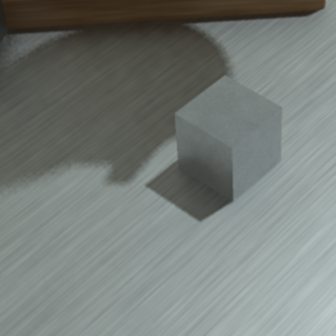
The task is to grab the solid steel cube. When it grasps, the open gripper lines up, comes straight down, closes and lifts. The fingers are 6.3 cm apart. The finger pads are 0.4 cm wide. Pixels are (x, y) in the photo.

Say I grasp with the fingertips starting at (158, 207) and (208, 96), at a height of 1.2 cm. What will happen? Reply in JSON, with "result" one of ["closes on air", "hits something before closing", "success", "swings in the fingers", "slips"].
{"result": "slips"}
